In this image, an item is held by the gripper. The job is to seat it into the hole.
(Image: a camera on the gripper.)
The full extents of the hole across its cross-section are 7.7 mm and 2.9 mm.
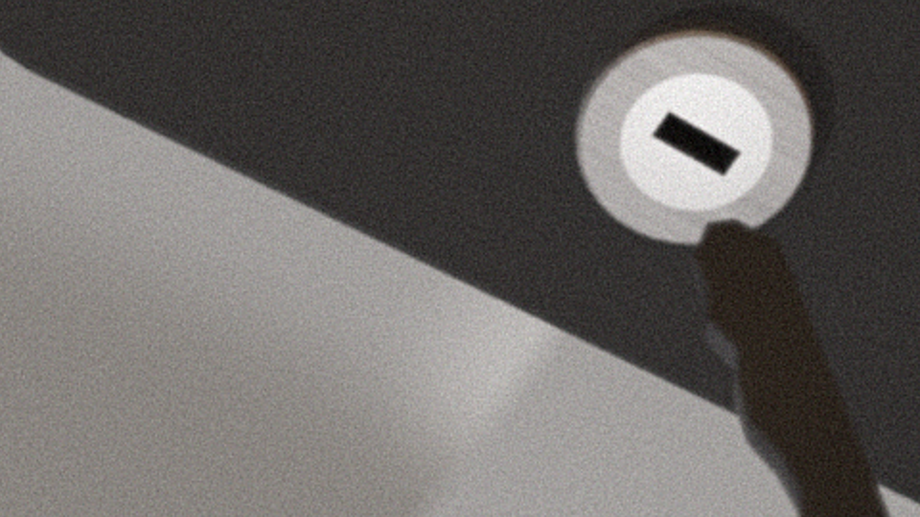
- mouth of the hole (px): (696, 143)
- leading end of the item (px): (720, 231)
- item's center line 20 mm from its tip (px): (800, 446)
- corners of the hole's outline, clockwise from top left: (668, 109), (742, 151), (723, 177), (649, 135)
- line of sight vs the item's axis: 49°
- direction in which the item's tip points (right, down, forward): [-0.29, -0.73, 0.62]
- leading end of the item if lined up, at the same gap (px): (715, 272)
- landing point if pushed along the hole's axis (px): (700, 106)

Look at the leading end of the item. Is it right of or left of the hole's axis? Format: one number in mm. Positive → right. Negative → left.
0.8

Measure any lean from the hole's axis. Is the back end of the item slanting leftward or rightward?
It slants rightward.

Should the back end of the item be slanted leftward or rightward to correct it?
It should be slanted leftward.

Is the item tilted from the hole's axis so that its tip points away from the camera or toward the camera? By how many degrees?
toward, 17°

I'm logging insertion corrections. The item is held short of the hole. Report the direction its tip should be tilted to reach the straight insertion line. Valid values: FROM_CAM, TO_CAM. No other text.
FROM_CAM

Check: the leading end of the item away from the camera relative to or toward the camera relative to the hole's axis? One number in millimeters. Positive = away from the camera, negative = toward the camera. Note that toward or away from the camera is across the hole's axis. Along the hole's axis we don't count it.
-3.5

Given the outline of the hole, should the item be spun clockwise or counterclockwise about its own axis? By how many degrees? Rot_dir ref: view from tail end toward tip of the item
clockwise, 33°
